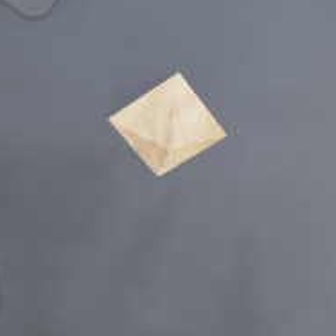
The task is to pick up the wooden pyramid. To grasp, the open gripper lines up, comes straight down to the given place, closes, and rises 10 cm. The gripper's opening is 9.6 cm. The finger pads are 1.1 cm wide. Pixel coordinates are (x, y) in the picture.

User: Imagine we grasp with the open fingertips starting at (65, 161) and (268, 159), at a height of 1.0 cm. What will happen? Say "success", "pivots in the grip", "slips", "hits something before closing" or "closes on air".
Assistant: slips
